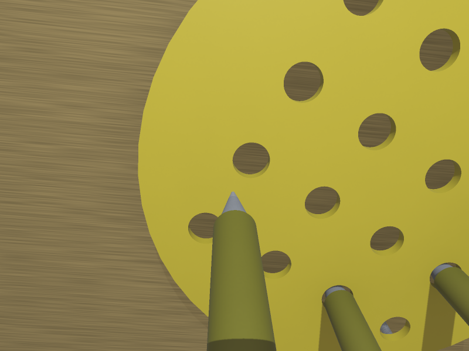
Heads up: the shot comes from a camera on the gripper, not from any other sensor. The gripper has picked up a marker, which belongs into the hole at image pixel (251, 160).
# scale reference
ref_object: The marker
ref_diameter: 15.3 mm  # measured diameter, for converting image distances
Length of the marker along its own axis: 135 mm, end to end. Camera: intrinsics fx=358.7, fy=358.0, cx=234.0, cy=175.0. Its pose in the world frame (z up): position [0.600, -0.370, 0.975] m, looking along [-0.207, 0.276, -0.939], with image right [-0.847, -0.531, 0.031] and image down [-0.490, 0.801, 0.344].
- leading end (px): (232, 193)
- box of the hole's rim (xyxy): [232, 142, 269, 177]
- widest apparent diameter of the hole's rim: 37 px
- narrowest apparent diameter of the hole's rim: 35 px
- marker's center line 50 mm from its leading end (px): (236, 264)
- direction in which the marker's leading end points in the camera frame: [-0.03, -0.38, 0.92]
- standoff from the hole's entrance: 7 mm
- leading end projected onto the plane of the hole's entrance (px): (232, 187)
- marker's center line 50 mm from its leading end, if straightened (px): (237, 258)
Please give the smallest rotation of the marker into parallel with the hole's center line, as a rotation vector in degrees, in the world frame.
[2, 1, 0]
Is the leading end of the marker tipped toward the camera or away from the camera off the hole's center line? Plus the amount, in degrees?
toward, 2°
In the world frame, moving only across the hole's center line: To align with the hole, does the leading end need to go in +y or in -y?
-y
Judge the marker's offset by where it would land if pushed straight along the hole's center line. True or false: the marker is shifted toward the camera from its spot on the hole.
False
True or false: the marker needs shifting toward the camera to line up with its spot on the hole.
True
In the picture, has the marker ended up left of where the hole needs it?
Yes
